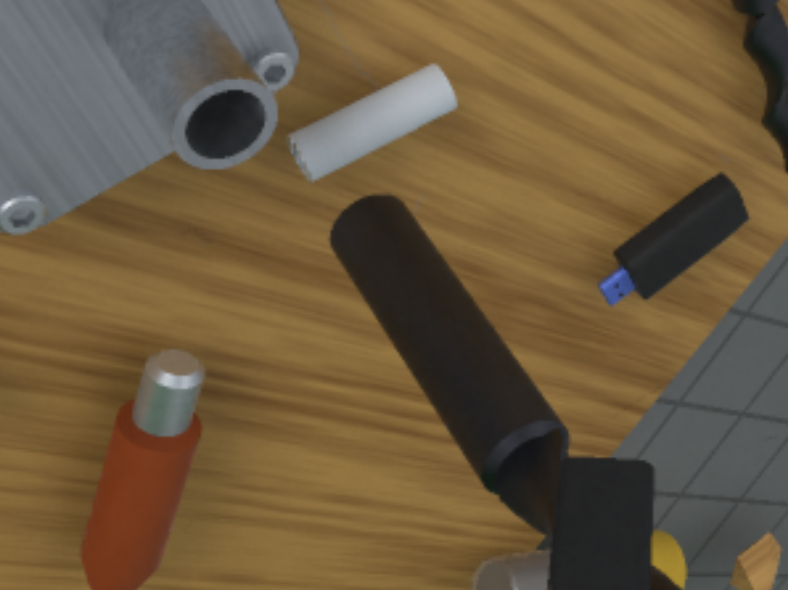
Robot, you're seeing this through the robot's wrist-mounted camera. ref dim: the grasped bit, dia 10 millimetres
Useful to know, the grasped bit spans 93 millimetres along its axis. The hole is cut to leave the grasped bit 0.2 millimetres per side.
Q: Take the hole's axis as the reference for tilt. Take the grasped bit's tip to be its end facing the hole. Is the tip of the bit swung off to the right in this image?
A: Yes.
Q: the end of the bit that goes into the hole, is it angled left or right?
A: right
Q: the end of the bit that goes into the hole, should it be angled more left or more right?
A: left
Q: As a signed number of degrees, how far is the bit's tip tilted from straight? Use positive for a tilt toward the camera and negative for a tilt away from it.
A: -3°
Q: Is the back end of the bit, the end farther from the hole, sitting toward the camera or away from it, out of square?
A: Toward the camera
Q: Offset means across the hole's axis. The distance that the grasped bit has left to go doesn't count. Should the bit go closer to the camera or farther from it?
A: Closer
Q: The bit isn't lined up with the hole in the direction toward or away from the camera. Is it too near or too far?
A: Too far
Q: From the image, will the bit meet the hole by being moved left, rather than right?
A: Yes
